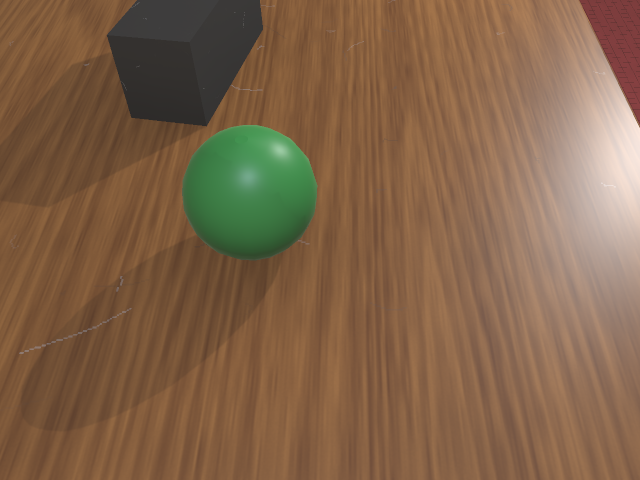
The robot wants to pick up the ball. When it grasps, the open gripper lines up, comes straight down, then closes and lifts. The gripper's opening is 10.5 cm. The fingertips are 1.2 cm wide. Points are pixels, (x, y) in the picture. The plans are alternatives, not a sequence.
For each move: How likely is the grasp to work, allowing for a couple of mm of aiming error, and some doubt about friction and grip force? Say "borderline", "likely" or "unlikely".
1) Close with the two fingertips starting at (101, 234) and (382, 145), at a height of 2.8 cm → likely
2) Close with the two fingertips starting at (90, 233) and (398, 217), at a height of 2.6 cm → borderline
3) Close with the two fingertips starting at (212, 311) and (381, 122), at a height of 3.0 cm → unlikely
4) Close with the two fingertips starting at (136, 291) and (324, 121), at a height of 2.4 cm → likely
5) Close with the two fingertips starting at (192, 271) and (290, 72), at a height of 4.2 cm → unlikely
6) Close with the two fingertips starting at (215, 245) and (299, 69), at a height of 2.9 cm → likely
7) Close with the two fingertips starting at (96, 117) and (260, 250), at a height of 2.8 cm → unlikely
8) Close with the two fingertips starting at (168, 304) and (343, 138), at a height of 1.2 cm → likely
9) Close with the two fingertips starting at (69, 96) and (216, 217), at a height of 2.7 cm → unlikely
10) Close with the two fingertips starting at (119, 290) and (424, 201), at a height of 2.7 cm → unlikely
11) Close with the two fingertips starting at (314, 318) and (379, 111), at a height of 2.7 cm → unlikely
